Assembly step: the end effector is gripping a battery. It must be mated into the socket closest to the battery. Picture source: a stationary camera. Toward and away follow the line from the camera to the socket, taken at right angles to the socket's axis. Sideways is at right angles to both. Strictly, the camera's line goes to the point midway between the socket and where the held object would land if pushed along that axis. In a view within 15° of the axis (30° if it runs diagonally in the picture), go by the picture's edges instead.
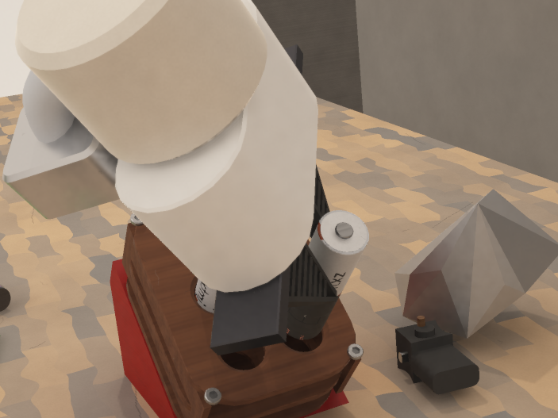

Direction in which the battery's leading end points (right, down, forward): [-0.18, 0.55, 0.81]
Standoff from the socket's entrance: 9.1 mm
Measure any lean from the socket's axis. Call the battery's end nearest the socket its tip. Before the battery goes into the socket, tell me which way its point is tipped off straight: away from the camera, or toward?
Away
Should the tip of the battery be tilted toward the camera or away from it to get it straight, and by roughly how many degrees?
Toward the camera, 2°
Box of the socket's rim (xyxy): [279, 308, 324, 349]
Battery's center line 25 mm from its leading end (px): (315, 288)
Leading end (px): (301, 319)
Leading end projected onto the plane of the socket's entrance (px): (295, 330)
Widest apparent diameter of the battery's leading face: 46 px
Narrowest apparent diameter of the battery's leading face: 39 px
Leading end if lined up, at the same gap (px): (307, 317)
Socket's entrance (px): (302, 328)
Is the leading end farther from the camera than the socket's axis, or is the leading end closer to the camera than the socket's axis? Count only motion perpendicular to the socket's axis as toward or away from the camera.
Closer
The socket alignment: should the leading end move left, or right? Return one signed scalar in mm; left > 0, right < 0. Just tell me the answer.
-2.0
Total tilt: 2°
